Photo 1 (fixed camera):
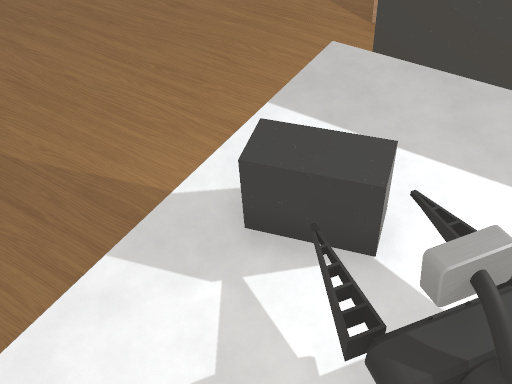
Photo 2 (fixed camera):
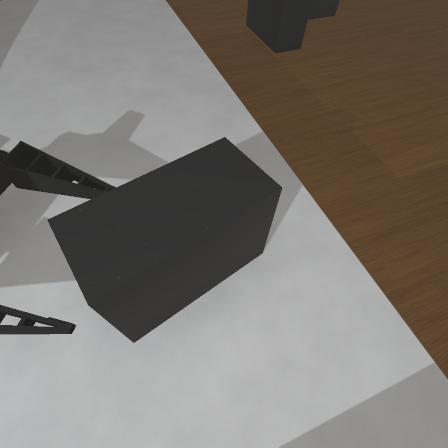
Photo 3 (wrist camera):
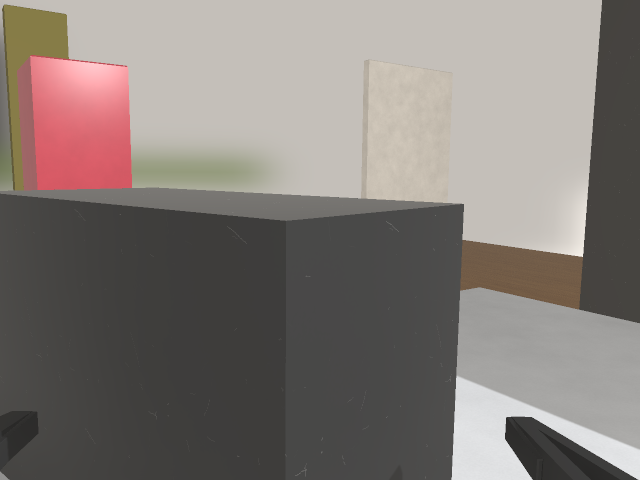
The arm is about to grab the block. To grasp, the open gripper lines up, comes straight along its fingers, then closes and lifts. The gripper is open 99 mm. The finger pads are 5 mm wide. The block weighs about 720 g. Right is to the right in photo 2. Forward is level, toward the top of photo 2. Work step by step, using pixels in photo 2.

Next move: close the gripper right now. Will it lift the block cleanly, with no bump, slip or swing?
Open fingertips: (74, 324) and (137, 205)
Their height above the table: 47 mm
Way in: clear.
The fingers overlap it by 23 mm from their tips.
They meet a corner or a slope.
That's too steep for friction to hold.
Answer: No.
